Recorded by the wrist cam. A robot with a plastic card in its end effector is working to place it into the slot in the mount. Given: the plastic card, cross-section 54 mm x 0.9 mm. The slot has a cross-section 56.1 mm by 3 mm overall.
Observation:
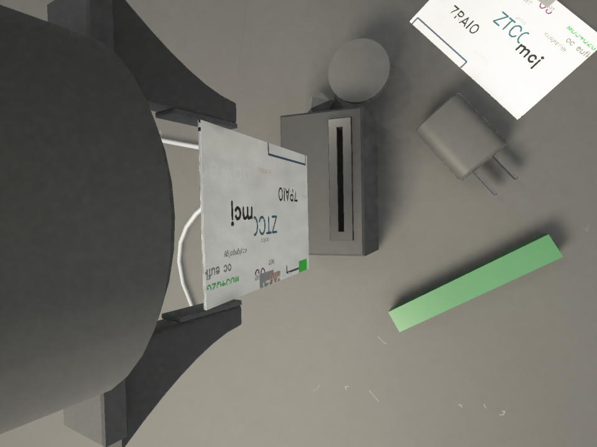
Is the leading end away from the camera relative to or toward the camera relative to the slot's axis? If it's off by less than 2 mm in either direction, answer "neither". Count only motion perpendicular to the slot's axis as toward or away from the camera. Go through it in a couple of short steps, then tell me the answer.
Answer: Leading end at (307, 212), slot at (340, 179)
Gap along the axis ≈ 29.7 mm
Pushed straight in, it lands at (326, 212)
Its miss has a component of 10.2 px away from the camera
Scale that way ≈ 1.77 px/mm
Offset = 10.2 / 1.77 = 5.8 mm
Final answer: Away

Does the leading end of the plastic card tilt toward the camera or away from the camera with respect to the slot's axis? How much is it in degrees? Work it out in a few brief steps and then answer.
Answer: Leading end at (307, 212)
50 mm back along its center line: (259, 214)
If it were straight, that would be at (259, 213)
The difference has a component of 0.1 px toward the camera
At about 2.46 px/mm, that's 0.1 / 2.46 = 0.0 mm
Its back end leans asin(0.0 / 50) = 0° that way
Final answer: 0°

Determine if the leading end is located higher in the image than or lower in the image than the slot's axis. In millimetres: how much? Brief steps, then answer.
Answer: Leading end at (307, 212), slot at (340, 179)
Gap along the axis ≈ 29.7 mm
Pushed straight in, it lands at (326, 212)
Its miss has a component of 34.2 px down in the image
Scale that way ≈ 1.85 px/mm
Offset = 34.2 / 1.85 = 18.5 mm
Final answer: 18.5 mm lower

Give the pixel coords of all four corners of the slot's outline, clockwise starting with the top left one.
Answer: (336, 127), (342, 126), (343, 231), (338, 231)

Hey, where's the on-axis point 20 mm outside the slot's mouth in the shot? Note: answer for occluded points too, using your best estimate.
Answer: (329, 176)

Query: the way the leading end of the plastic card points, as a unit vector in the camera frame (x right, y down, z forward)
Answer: [0.37, -0.04, 0.93]
